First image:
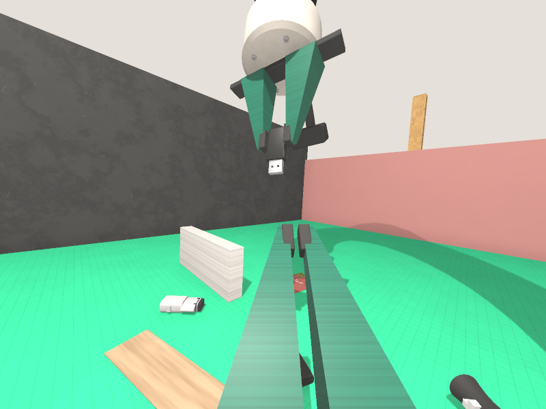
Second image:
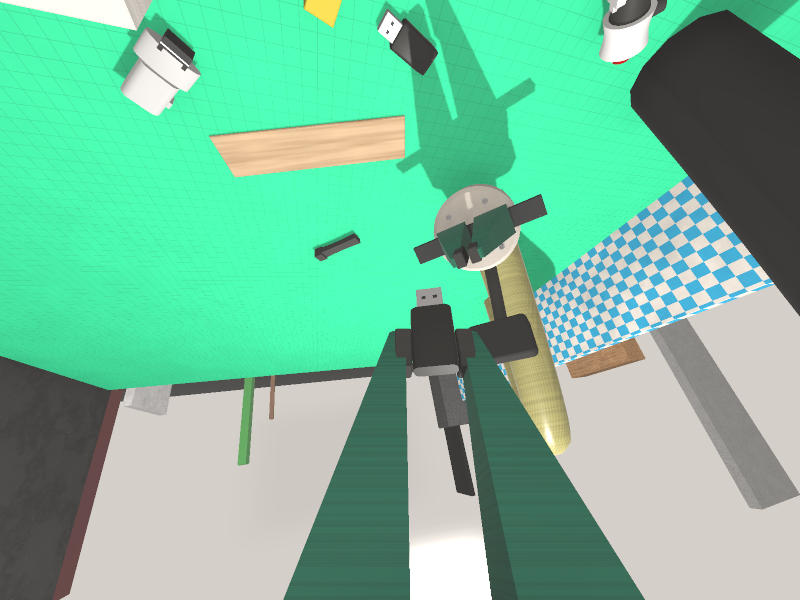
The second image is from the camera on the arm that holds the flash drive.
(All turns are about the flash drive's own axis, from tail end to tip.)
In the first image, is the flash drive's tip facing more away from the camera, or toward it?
toward

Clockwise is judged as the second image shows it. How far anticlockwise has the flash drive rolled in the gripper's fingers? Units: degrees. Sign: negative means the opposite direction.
11
